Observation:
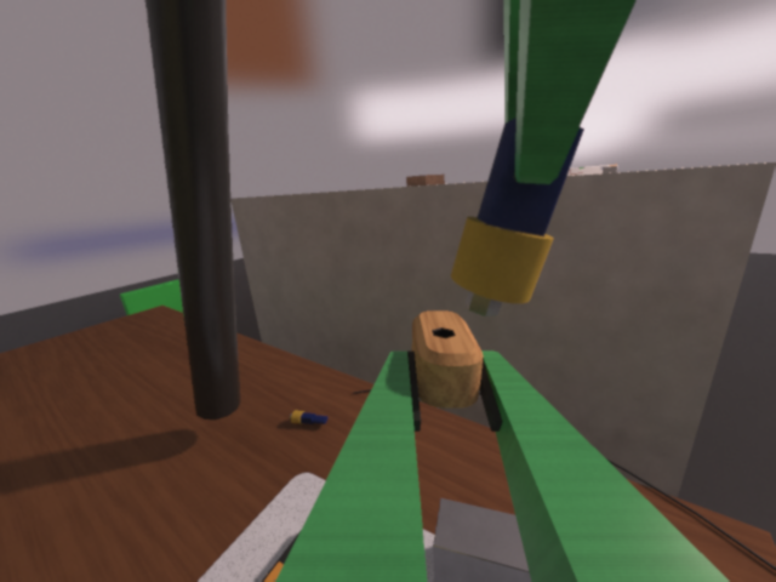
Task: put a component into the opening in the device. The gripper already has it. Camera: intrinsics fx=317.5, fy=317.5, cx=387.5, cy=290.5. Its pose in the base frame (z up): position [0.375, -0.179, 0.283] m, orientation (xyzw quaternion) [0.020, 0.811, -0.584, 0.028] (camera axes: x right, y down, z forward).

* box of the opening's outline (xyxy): [432, 328, 454, 337]
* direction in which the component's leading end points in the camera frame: [-0.20, 0.92, 0.35]
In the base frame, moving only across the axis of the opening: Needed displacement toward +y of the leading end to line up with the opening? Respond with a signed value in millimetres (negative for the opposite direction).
-30
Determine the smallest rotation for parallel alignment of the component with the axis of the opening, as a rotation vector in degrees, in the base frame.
[2, 11, 0]
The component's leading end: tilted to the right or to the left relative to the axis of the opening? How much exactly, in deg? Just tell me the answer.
11° left
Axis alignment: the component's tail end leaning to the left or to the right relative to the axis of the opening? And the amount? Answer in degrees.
11° right
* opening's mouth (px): (443,332)
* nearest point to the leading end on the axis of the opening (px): (447,269)
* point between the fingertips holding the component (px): (523,181)
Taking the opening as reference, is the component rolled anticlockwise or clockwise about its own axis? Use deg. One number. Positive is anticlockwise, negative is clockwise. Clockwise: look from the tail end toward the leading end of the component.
-2
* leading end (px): (480,309)
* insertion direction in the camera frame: [0.00, 0.95, 0.33]
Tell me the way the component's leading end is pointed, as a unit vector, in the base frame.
[0.26, -0.04, -0.96]
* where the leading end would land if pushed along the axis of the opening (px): (472,395)
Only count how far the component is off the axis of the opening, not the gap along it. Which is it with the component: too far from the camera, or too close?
Too close to the camera, 29 mm.
